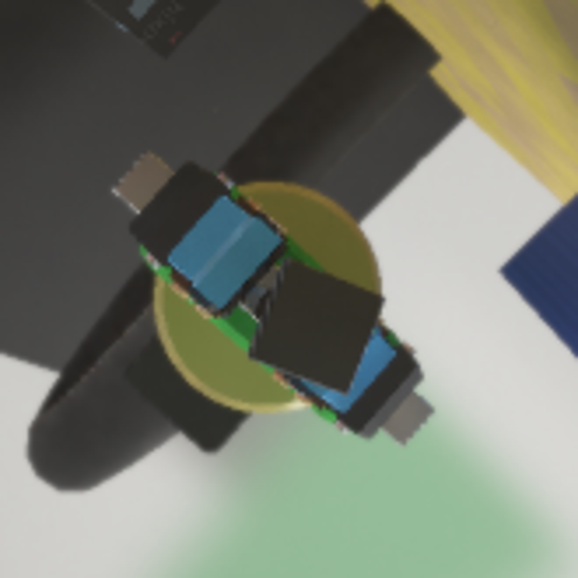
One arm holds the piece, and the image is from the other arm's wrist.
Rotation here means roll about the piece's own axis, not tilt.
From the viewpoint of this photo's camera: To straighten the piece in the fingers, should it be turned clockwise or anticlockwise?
clockwise
